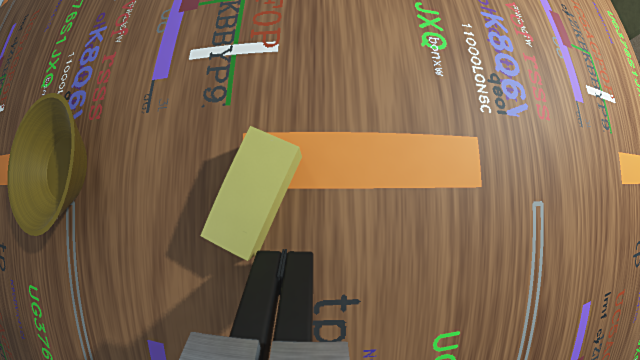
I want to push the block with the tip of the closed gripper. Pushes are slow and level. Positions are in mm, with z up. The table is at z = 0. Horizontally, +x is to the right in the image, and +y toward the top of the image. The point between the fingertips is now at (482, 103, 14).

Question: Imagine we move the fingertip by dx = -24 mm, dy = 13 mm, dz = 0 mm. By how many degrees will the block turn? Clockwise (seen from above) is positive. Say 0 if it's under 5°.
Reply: 35

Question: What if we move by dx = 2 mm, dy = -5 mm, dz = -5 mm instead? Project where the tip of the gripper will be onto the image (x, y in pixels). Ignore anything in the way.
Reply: (289, 266)
